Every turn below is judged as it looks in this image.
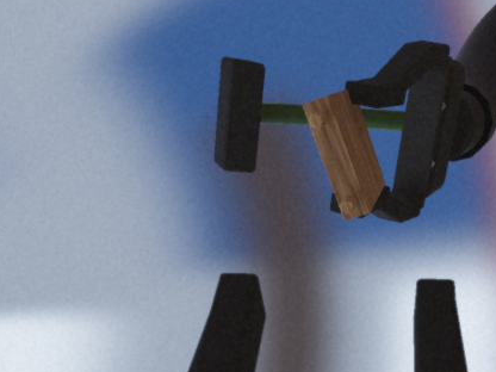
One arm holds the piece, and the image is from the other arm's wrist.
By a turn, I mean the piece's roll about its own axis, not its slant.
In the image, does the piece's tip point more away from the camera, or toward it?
Toward

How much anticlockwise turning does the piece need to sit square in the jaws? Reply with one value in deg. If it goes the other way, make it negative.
-27.7
